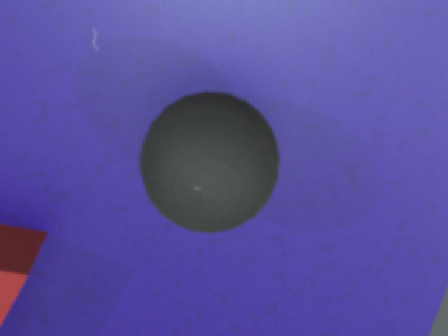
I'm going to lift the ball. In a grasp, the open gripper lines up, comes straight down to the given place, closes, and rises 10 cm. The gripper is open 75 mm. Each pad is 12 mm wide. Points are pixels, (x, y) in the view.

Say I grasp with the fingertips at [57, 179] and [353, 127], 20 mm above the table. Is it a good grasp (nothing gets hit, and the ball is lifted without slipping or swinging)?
Yes.
